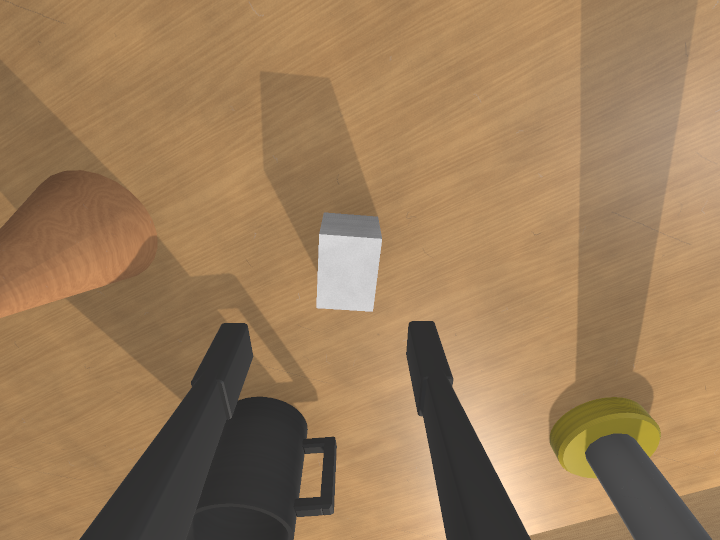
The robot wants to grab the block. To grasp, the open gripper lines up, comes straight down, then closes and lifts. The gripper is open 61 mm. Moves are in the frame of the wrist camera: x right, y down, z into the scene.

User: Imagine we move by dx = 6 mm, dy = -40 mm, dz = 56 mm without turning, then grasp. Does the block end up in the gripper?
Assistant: No
